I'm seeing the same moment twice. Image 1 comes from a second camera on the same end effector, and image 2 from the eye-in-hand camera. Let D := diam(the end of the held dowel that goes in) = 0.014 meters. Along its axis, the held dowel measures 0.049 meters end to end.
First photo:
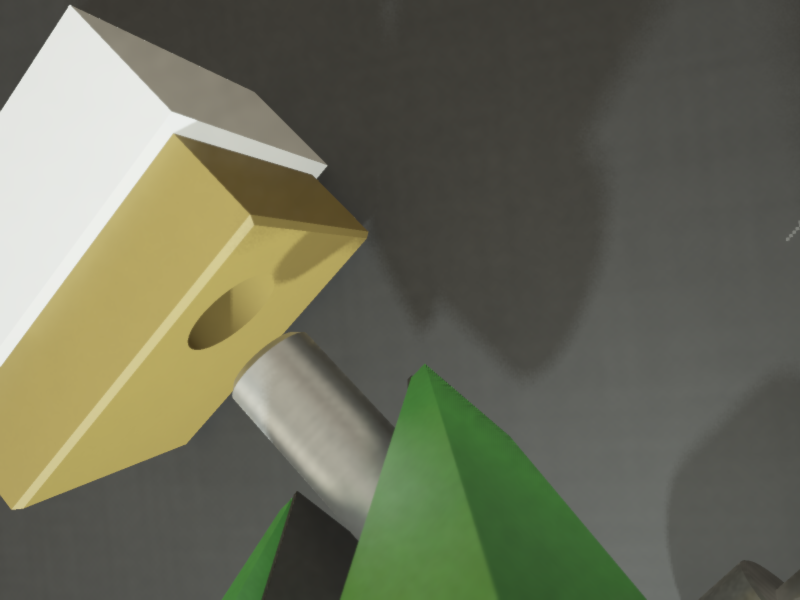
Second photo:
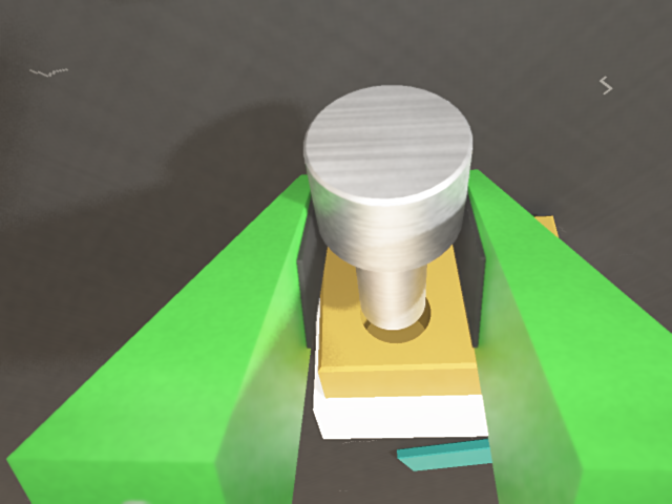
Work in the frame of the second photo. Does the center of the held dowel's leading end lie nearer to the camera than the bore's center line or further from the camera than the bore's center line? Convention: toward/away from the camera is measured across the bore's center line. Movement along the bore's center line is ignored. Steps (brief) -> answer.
The second photo: tip at x=392, y=303, bore at x=395, y=311
The first photo: tip at x=265, y=360, bore at x=232, y=312
Let g be the gap along the axis, d the offset away from the second photo's camera, and s the offset to the right in the second photo
s ≈ -0.6 mm
In the second photo it looks 1.7 mm out along the axis: 0.49 g + 0.87 d = 1.7
In the first photo it looks 8.4 mm out along the axis: 0.94 g + 0.31 d + 0.14 s = 8.4
Solving: g = 10.3 mm, d = -3.8 mm
Final answer: nearer
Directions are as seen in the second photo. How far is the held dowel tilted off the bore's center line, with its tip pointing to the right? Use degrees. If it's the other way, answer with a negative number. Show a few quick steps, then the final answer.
Tip at x=392, y=303
30 mm back along its center line: x=389, y=216
If it were straight, that would be at x=390, y=216
The difference has a component of 1.2 px to the left
At about 5.74 px/mm, that's 1.2 / 5.74 = 0.2 mm
Its rear end leans asin(0.2 / 30) = 0° that way
Final answer: 0
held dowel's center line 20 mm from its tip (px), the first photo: x=358, y=462
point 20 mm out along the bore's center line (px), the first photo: x=318, y=407
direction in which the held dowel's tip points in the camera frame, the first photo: [-0.69, -0.70, 0.20]
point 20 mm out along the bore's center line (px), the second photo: x=394, y=263
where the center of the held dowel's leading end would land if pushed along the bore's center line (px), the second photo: x=393, y=325
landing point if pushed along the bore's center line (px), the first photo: x=221, y=310
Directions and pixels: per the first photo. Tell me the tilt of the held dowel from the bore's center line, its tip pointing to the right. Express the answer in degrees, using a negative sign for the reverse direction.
0
